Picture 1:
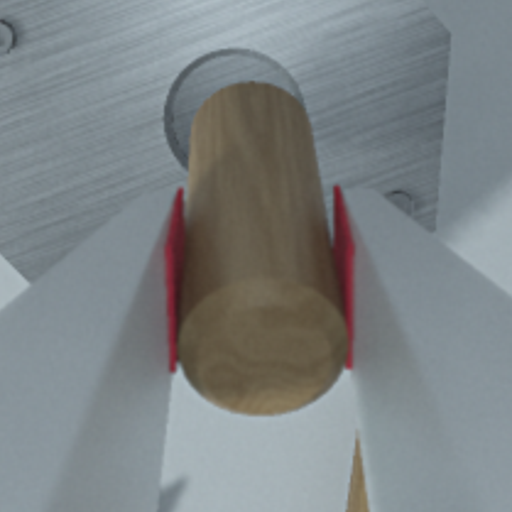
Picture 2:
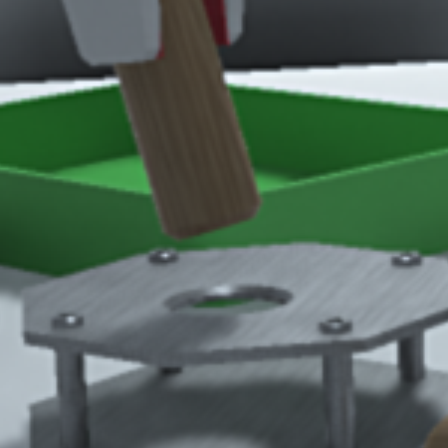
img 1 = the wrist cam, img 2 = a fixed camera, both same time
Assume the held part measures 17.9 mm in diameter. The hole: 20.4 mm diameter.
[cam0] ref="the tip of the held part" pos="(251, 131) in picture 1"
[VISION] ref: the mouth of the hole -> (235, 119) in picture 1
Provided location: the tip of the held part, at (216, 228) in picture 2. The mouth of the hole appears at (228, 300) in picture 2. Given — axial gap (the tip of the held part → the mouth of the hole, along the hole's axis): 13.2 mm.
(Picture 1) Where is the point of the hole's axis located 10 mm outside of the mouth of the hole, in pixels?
(234, 129)
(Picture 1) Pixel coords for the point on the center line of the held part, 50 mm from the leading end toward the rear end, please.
(262, 332)
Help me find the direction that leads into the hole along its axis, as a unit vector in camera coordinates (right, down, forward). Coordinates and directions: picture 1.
[-0.03, -0.20, 0.98]
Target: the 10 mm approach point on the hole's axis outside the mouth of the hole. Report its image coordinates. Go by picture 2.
(225, 244)
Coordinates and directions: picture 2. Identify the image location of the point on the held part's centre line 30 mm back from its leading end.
(166, 63)
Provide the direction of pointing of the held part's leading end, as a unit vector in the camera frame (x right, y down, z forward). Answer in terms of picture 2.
[0.29, 0.96, -0.02]
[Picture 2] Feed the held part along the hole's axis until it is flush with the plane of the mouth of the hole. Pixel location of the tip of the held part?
(220, 303)
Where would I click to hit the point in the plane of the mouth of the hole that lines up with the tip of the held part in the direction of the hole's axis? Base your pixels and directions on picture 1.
(250, 119)
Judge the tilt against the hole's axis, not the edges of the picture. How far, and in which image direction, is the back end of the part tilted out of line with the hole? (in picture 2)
13° to the left
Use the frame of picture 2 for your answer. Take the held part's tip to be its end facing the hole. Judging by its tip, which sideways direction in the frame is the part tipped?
Right
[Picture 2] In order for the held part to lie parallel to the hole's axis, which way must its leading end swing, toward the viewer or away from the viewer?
Away
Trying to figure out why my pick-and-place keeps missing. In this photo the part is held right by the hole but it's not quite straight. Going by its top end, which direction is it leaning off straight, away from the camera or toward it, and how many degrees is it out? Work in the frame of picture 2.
Away from the camera, 10°
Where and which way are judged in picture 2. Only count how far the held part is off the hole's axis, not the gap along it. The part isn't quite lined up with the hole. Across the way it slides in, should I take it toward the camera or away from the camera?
away
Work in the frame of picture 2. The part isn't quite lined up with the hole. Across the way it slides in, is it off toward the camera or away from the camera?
toward
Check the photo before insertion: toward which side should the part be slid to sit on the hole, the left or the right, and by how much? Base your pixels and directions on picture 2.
The right, 1.5 mm
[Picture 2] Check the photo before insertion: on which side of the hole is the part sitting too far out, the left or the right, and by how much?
The left, 1.5 mm
